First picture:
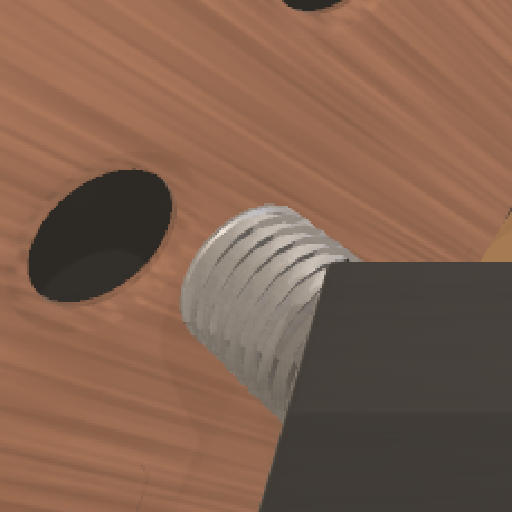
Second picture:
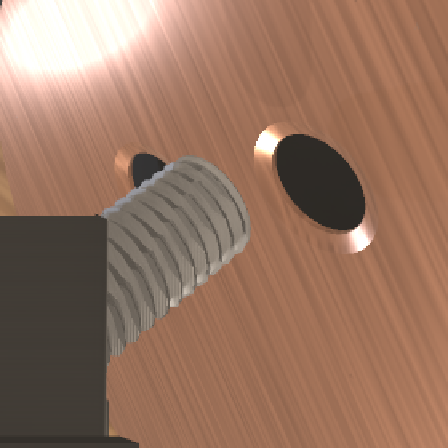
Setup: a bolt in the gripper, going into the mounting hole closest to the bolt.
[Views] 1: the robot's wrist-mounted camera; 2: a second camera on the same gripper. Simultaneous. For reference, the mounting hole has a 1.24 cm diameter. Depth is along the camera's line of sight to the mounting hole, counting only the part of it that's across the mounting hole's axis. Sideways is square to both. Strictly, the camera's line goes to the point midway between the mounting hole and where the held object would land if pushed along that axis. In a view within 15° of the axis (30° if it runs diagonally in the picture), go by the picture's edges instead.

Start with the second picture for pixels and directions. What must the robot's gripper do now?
Tilt the bolt's tail end 3° towards the camera, pivoting on its tip. Shift the bolt 5.6 mm down in the image and 2.8 mm towards the camera. Then slide it straight in.
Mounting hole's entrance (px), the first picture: (110, 243)
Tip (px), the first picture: (244, 271)
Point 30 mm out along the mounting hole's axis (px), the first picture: (317, 473)
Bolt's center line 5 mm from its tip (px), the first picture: (280, 301)
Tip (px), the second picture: (211, 201)
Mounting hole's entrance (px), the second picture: (312, 187)
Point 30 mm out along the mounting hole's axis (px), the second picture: (124, 350)
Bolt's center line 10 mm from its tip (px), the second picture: (147, 251)
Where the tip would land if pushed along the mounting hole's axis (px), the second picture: (267, 157)
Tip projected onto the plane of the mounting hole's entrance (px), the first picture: (181, 209)
